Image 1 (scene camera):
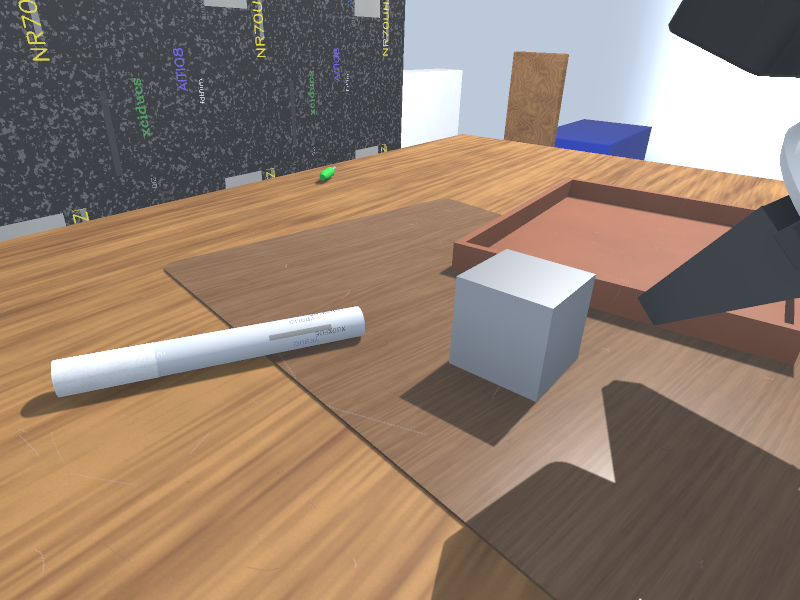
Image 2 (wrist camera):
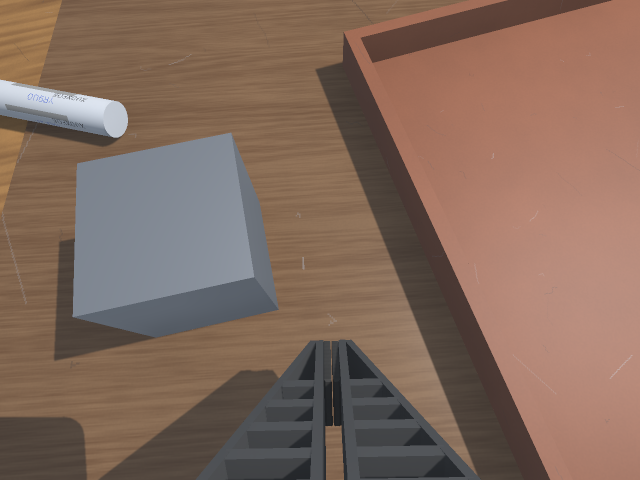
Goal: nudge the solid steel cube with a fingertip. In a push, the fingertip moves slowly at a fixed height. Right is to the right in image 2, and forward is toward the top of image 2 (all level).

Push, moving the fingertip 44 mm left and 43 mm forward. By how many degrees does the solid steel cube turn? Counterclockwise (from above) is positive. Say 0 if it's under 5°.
25

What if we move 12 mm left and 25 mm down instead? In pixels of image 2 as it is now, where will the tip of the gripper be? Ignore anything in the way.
(298, 365)

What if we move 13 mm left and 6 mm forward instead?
(285, 341)

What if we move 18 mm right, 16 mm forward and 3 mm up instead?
(391, 301)
